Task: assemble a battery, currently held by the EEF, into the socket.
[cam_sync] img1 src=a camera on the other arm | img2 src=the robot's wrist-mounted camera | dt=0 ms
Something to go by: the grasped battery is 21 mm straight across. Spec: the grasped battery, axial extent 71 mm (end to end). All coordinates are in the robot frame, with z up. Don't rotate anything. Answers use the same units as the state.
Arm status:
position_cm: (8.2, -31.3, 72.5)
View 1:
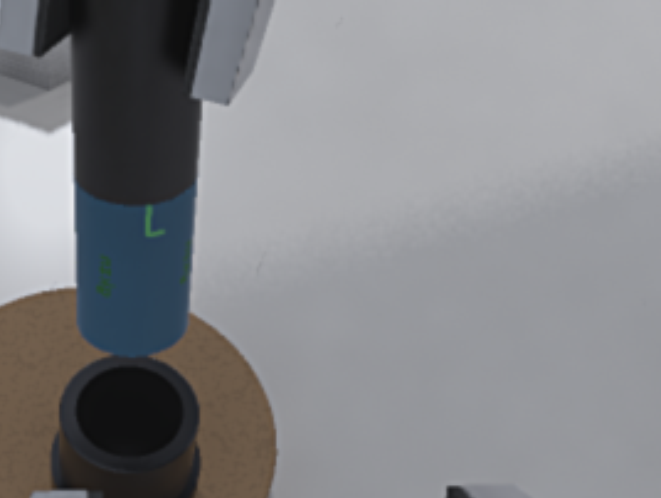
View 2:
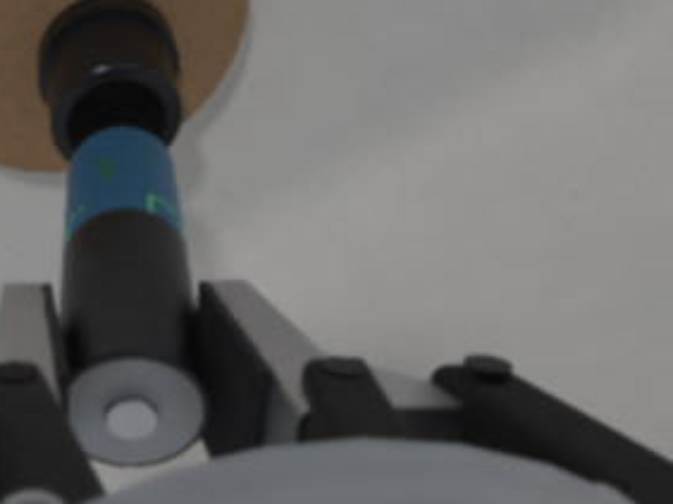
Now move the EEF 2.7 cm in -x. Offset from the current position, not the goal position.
(-2.7, 0.0, 0.0)
